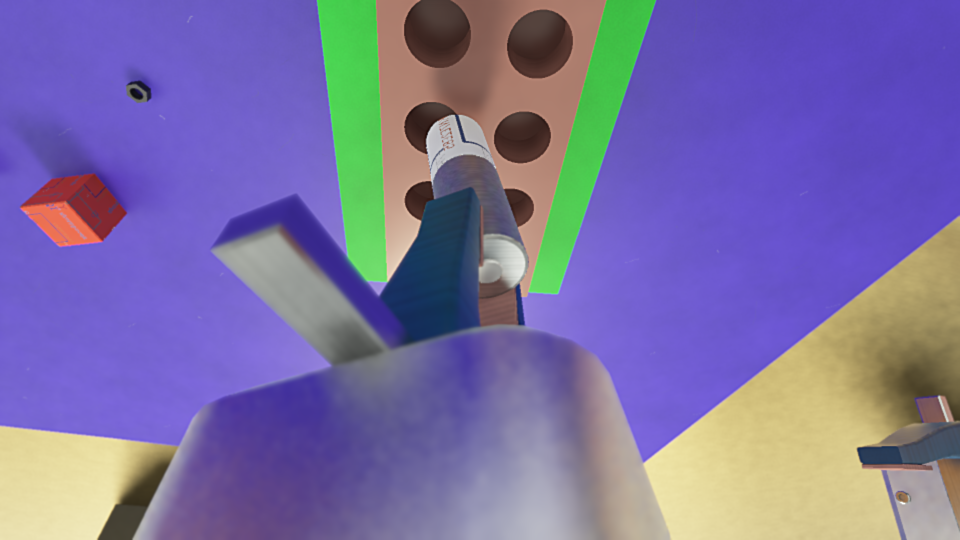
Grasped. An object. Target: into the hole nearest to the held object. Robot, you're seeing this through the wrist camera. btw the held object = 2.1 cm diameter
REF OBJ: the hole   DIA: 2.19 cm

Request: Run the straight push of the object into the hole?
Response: No. Swing the object's rear end 8° to the left and 4° further from the camera, pivoting on its tip. Shift the object 9 mm to the left and 2 mm further from the camera. Then guide it straight in.
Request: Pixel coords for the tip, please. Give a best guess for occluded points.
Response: (455, 142)
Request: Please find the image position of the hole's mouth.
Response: (433, 129)
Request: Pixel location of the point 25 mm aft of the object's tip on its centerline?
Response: (464, 177)
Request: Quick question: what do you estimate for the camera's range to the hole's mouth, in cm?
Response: 18.4 cm
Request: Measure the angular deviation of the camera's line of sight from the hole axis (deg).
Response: 28°
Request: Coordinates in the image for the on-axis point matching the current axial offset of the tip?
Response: (431, 144)
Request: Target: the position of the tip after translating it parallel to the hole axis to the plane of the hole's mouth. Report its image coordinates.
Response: (456, 128)
